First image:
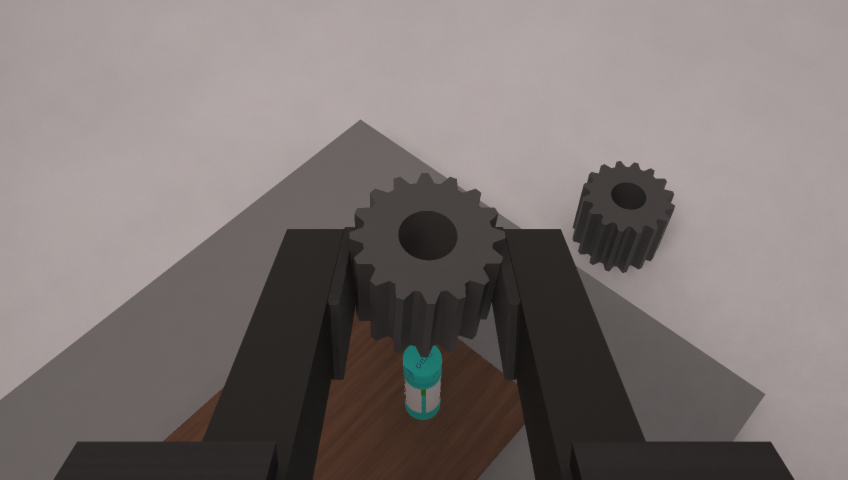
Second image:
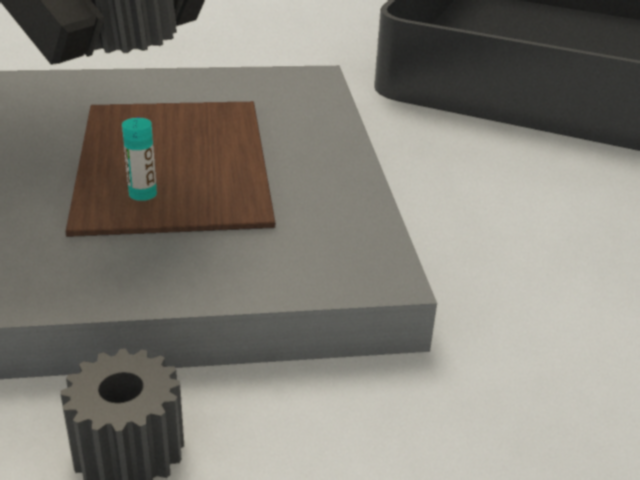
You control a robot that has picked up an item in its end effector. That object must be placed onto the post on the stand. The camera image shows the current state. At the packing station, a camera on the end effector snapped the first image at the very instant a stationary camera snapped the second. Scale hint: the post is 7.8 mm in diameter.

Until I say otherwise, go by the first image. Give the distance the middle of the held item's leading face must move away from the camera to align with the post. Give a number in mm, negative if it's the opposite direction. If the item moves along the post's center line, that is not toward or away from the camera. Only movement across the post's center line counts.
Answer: 0

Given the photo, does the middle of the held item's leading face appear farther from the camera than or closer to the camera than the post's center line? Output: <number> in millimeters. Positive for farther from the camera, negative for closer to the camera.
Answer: 0

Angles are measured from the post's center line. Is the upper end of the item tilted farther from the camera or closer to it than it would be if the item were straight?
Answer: closer

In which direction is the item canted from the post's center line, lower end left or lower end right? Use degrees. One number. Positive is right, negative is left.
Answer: -3

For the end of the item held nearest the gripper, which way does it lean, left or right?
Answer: right

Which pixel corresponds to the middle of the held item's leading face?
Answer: (421, 293)

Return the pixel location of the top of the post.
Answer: (422, 358)

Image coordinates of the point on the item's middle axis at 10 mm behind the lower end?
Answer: (424, 264)

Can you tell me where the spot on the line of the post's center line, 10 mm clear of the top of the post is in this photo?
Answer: (422, 334)

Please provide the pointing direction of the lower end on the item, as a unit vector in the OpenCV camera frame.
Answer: [-0.05, 0.54, 0.84]

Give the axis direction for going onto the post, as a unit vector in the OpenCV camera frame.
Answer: [0.00, 0.58, 0.82]

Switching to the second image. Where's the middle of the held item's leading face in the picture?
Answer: (129, 35)

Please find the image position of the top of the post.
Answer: (136, 123)

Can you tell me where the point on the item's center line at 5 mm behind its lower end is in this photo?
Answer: (126, 16)

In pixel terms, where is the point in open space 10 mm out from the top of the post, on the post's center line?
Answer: (133, 89)

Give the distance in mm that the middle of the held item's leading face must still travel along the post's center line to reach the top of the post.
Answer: 25 mm

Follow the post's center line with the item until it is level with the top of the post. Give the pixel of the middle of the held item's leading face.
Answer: (136, 124)

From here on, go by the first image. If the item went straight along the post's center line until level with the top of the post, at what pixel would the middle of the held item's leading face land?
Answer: (422, 358)

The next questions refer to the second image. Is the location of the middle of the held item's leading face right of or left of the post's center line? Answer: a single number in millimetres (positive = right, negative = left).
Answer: 0
